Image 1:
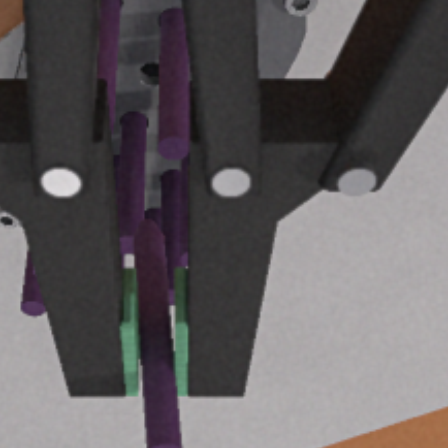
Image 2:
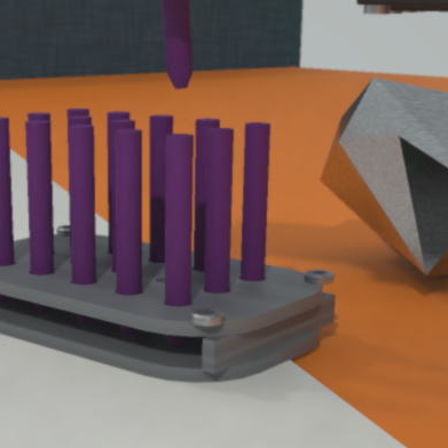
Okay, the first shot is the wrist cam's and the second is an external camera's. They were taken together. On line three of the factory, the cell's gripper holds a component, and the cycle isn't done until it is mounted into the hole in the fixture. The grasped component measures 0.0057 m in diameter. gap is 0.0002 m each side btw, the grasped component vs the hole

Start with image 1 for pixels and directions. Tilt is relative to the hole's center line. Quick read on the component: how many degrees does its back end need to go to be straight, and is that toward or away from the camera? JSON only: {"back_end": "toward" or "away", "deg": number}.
{"back_end": "toward", "deg": 3}

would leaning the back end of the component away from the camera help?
no

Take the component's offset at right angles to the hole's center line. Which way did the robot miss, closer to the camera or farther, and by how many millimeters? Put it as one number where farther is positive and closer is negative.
-2.4 mm

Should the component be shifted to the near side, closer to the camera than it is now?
No

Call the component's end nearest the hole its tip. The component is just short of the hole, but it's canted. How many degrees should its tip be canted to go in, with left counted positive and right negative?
-5°
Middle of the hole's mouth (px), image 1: [153, 74]
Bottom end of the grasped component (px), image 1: [147, 223]
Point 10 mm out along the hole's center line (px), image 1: [152, 107]
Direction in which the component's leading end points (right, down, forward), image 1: [-0.08, -0.86, 0.50]
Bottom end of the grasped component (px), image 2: [181, 87]
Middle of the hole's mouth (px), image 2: [168, 279]
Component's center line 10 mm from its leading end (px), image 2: [178, 41]
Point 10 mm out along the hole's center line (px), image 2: [169, 237]
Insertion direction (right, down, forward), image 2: [0.01, 0.95, 0.31]
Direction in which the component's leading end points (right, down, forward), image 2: [0.09, 0.93, 0.36]
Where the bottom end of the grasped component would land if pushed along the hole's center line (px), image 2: [178, 280]
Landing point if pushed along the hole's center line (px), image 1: [151, 65]

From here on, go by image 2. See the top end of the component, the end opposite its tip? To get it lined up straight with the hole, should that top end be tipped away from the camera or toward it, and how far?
Away from the camera, 3 degrees.

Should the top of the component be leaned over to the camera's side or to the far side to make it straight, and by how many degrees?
To the far side, 3 degrees.

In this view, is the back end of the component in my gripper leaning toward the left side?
Yes

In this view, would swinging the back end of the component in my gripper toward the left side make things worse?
Yes

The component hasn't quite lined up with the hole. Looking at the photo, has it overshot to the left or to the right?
It has overshot to the right.

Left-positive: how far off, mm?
-2.4 mm
